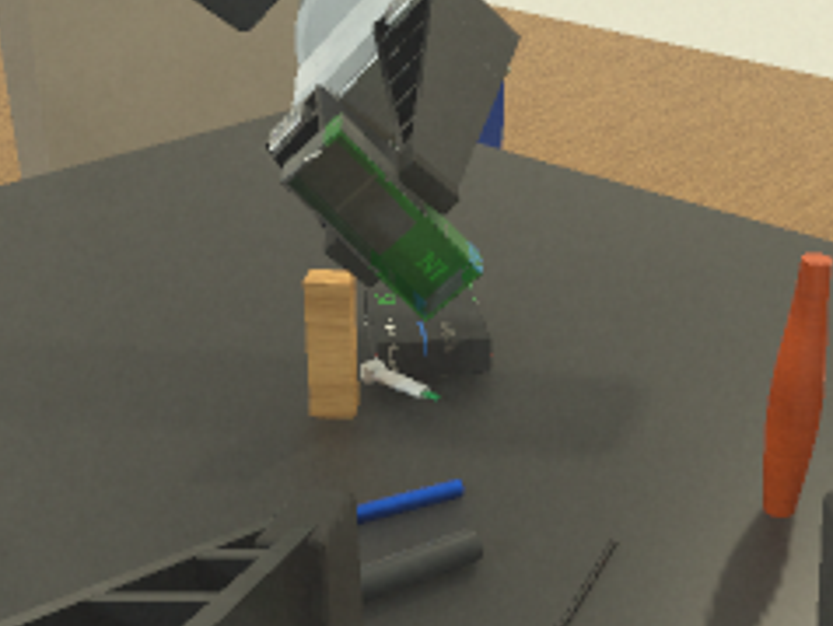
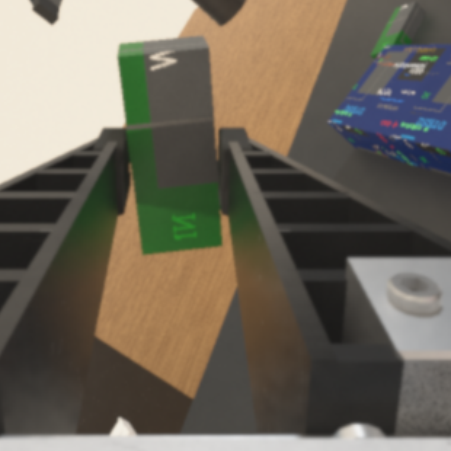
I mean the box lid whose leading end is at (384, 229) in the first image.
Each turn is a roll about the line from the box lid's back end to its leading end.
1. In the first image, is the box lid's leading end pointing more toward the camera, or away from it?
Toward
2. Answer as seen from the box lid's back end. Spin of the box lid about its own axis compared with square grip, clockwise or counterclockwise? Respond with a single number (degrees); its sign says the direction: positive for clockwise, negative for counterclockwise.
-5
